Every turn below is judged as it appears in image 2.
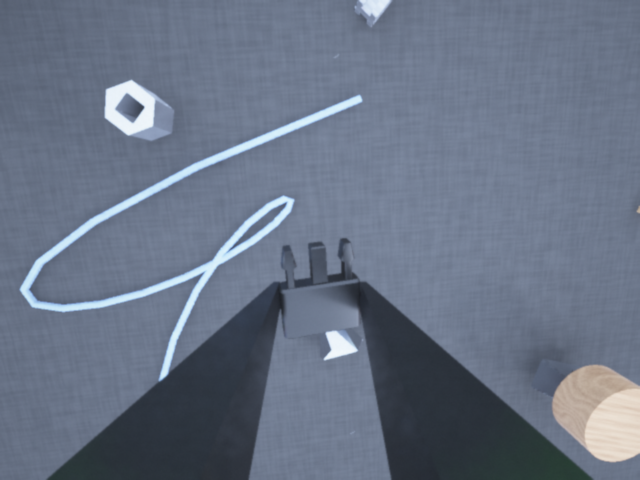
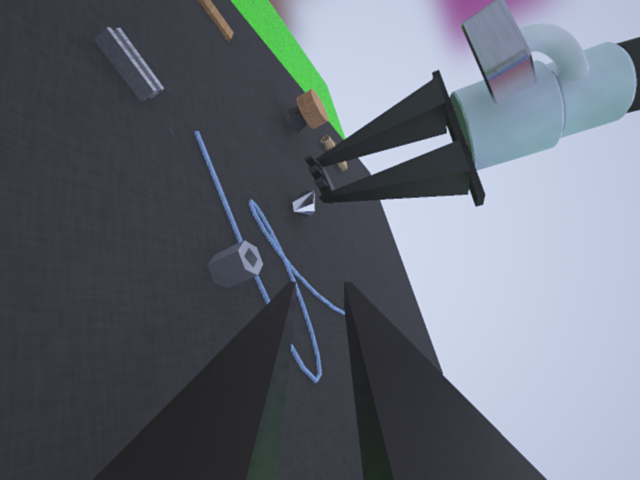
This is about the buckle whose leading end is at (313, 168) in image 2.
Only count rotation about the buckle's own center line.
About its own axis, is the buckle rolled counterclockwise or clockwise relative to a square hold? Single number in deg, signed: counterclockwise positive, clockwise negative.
+12
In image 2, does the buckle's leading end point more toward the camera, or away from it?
Toward
